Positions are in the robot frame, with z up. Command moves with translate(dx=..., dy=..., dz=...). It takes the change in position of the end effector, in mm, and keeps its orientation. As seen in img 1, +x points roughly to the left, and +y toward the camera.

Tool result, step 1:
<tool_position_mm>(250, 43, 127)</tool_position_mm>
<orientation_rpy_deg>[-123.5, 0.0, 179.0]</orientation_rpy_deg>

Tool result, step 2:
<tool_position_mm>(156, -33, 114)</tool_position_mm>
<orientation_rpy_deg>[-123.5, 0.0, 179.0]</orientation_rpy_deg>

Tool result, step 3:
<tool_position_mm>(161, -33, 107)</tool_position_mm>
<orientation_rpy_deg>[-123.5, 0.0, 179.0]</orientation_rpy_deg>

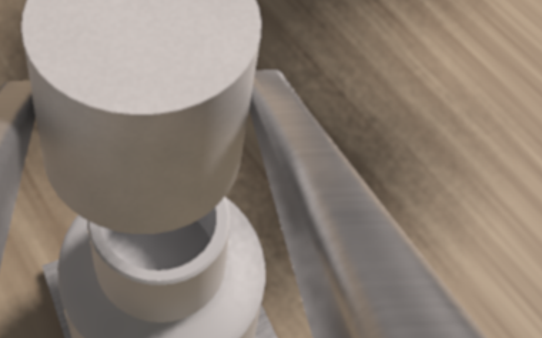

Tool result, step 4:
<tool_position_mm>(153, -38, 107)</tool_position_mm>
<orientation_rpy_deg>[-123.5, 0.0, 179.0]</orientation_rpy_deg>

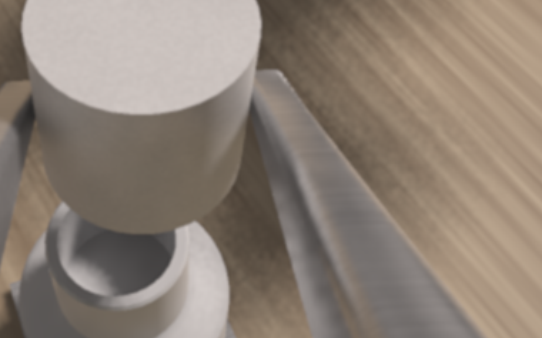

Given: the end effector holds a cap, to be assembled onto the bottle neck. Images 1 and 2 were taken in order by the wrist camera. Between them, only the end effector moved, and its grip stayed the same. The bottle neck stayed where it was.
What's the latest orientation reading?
[-123.5, 0.0, 179.0]
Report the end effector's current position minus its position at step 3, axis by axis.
(-8, -5, 0)
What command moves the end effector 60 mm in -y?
translate(dx=0, dy=-60, dz=0)
